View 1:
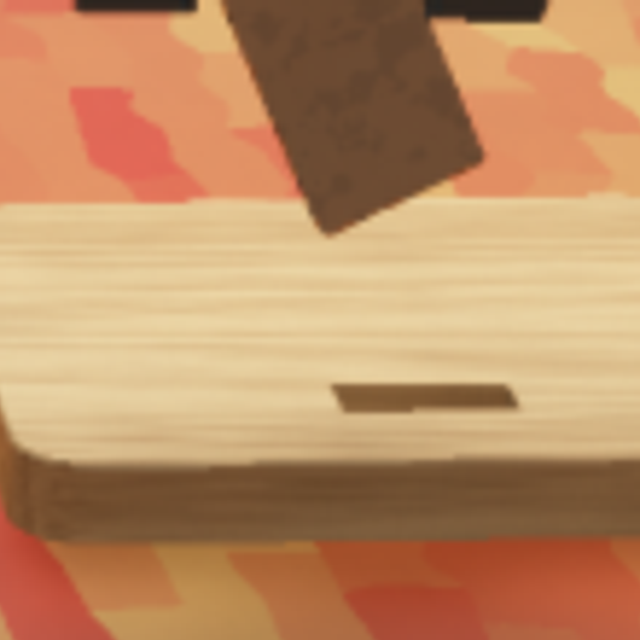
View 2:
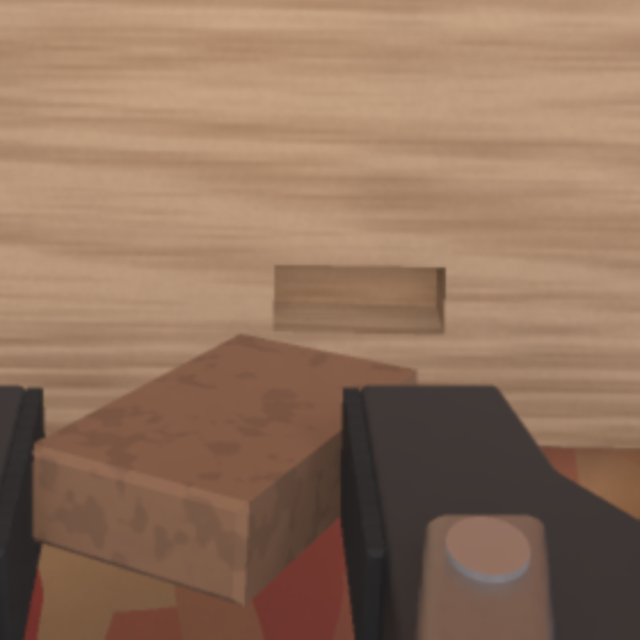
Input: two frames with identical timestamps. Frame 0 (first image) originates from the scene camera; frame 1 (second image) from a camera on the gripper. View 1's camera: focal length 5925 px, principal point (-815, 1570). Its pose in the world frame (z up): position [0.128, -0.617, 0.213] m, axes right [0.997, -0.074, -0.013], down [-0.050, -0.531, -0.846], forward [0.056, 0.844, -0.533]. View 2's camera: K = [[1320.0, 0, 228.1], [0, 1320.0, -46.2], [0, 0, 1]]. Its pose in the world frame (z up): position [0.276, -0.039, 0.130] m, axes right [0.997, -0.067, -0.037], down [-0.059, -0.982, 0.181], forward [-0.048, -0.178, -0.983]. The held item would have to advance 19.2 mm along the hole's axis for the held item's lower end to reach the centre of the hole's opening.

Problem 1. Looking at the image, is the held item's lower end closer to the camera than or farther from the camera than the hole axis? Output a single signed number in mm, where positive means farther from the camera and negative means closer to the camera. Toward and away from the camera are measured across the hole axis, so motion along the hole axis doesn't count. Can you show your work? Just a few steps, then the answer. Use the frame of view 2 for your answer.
View 2: tip at (326, 387), hole at (359, 299)
View 1: tip at (401, 196), hole at (425, 397)
Let g be the gap along the axis, d the offset away from view 2's camera, and s the offset to the right in view 2
s ≈ -3.8 mm
In view 2 it looks 6.7 mm out along the axis: 0.43 g + 0.9 d + 0.03 s = 6.7
In view 1 it looks 18.1 mm out along the axis: 0.94 g - 0.33 d + 0.12 s = 18.1
Solving: g = 19.2 mm, d = -1.6 mm
Answer: -1.6

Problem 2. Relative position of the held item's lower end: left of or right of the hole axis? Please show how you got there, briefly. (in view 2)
Tip at (326, 387), hole at (359, 299)
Gap along the axis ≈ 19.2 mm
Pushed straight in, it lands at (319, 288)
Its miss has a component of 38.2 px left
Scale that way ≈ 10.19 px/mm
Offset = 38.2 / 10.19 = 3.7 mm
Answer: Left

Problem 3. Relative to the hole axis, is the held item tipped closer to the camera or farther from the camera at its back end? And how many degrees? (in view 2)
Closer, 14°

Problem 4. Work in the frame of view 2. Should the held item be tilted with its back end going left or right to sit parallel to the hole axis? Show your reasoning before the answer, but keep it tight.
Tip at (326, 387)
30 mm back along its center line: (138, 517)
If it were straight, that would be at (344, 632)
The difference has a component of 195.8 px left
At about 15.87 px/mm, that's 195.8 / 15.87 = 12.3 mm
Its back end leans asin(12.3 / 30) = 24° that way, so its tip points right
Answer: Right

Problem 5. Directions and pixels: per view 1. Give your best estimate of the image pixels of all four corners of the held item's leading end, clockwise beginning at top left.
(321, 227), (472, 155), (482, 164), (329, 237)

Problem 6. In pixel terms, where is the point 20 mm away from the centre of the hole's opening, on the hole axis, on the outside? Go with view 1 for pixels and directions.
(446, 191)

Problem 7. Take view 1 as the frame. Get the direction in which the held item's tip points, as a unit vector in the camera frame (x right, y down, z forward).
[0.45, 0.83, 0.33]

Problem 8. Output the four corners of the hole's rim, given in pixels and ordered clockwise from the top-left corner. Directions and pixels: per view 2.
(274, 264), (446, 267), (443, 334), (273, 331)

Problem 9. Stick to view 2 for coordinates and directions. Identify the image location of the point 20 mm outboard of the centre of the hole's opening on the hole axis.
(373, 404)

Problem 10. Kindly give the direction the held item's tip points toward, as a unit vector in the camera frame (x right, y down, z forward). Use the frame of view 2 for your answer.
[0.47, 0.01, 0.88]

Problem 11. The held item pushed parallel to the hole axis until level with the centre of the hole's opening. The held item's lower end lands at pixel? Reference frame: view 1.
(381, 393)
